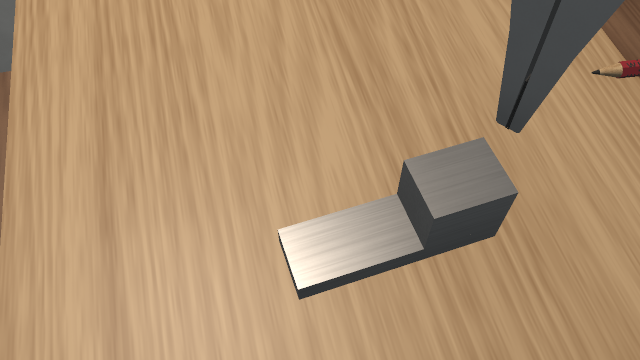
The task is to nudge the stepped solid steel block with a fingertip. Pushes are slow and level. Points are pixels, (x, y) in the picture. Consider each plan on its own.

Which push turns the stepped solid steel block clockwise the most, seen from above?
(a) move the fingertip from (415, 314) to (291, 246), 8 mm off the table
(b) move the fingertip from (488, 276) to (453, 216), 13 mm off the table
(a)

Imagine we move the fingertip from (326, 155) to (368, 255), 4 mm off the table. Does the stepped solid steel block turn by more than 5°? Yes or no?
Yes

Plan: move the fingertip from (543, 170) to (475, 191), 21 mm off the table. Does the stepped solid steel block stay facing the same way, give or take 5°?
Yes.

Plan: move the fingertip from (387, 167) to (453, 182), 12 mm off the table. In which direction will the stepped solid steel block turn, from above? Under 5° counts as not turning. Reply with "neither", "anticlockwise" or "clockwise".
clockwise

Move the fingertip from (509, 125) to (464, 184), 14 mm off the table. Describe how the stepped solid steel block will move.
It slides along with almost no turn.

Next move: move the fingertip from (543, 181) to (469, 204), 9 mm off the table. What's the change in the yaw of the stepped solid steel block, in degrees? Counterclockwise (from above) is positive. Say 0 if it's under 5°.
0
